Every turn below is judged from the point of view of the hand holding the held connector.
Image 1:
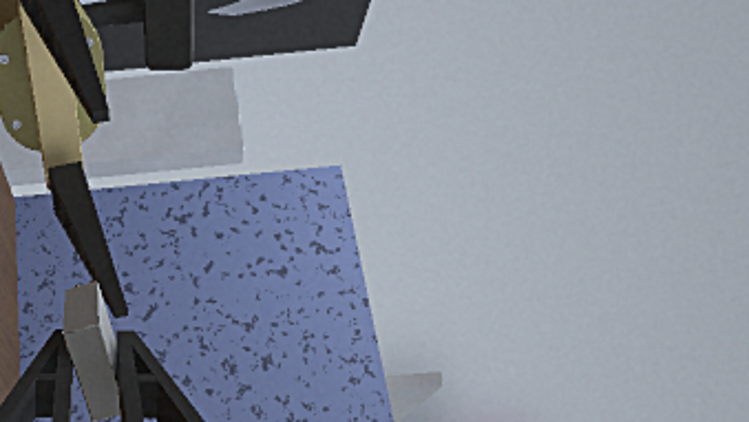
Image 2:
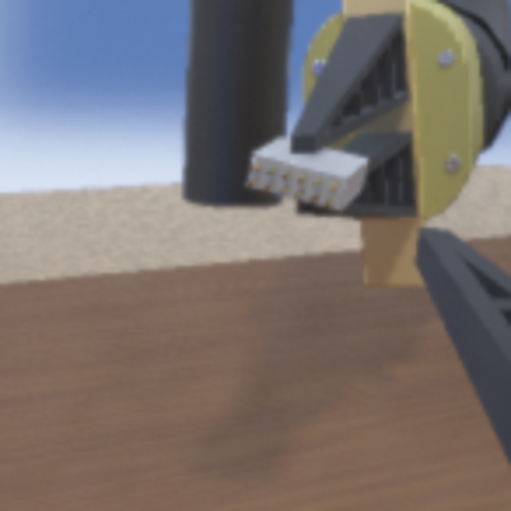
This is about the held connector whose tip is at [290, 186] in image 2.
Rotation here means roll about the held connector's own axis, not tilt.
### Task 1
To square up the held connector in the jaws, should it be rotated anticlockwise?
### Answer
No
